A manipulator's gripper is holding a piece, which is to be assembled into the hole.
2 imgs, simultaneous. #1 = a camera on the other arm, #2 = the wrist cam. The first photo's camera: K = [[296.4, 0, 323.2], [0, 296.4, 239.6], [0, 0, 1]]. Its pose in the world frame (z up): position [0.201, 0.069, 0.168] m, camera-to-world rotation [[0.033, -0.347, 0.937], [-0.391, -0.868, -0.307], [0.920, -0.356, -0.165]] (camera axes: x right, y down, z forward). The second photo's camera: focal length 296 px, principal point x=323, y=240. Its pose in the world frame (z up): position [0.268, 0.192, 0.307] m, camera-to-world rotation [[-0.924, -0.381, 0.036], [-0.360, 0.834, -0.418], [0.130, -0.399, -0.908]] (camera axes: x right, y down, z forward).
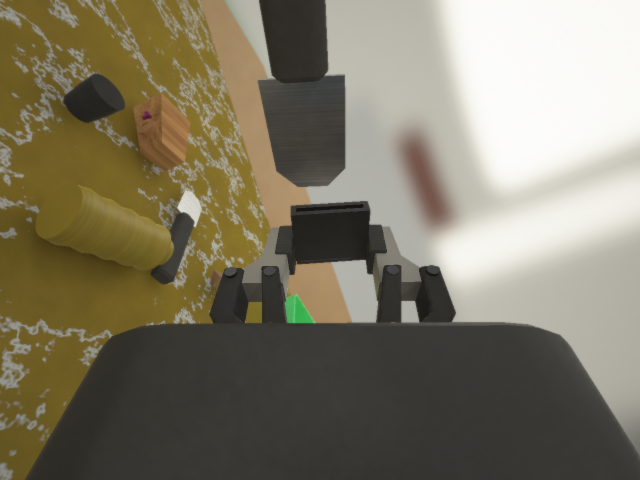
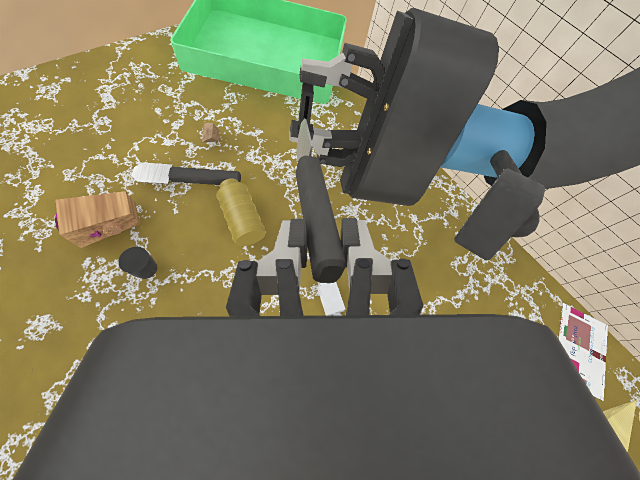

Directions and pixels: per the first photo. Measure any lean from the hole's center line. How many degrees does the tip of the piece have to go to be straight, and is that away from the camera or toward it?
7°, toward the camera
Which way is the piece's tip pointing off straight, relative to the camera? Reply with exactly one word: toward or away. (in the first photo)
away
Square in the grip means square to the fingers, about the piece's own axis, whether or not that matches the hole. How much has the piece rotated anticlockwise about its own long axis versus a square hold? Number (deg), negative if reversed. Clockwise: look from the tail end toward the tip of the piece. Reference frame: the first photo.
-15
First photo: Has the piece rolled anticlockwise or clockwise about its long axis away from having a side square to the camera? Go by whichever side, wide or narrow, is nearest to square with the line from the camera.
clockwise
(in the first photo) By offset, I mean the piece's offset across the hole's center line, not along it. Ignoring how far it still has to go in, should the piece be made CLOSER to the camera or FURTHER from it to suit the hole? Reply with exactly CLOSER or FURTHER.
CLOSER
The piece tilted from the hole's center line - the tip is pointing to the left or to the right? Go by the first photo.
right
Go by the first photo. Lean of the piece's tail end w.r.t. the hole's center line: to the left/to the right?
left
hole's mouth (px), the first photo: x=330, y=207
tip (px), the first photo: x=312, y=186
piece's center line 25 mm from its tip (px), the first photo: x=306, y=125
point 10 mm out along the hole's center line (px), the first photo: x=329, y=186
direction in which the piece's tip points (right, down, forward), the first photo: [0.06, 0.67, 0.74]
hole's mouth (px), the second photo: x=305, y=117
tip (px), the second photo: x=299, y=131
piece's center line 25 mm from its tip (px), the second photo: x=304, y=151
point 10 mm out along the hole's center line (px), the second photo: x=305, y=123
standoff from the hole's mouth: 8.8 mm
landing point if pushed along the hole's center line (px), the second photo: x=299, y=125
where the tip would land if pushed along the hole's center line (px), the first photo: x=313, y=204
